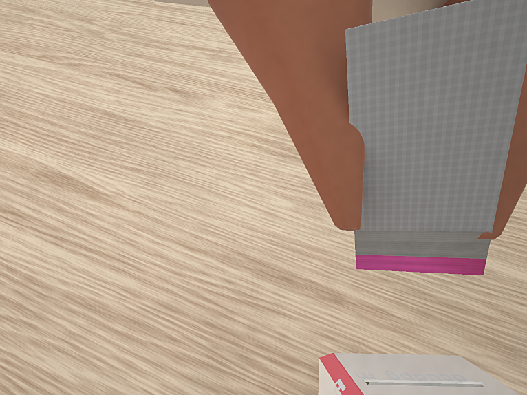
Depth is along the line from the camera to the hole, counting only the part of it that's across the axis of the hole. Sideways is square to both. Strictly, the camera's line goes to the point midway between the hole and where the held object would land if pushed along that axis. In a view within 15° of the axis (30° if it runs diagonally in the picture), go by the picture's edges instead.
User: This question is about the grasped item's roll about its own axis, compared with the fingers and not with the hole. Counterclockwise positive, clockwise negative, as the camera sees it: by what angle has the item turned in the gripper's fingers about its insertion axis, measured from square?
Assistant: -19°
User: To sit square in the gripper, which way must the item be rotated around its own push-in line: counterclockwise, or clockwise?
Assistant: It must be rotated counterclockwise, by 19 degrees.
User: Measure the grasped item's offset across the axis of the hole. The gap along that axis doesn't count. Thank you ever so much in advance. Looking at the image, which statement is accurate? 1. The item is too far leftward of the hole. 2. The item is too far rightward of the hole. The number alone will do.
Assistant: 1
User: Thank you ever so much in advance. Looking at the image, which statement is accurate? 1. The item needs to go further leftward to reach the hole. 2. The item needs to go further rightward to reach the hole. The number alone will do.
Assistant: 2
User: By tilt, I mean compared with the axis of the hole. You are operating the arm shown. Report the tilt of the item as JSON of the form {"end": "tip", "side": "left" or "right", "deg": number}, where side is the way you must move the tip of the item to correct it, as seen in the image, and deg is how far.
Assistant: {"end": "tip", "side": "right", "deg": 2}
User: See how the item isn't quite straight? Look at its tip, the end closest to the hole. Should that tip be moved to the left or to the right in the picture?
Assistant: Right
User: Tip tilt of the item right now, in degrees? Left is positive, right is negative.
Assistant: +2°
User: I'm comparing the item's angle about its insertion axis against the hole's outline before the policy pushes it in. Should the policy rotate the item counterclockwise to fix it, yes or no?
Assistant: Yes.
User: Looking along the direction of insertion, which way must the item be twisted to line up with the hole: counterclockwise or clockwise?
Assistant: counterclockwise
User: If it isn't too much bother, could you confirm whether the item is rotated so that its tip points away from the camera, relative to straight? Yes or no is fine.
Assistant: Yes
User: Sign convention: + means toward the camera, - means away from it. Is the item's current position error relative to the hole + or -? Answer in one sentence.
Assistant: The error is -.
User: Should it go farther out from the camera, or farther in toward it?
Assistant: Farther in toward the camera, 2 mm.
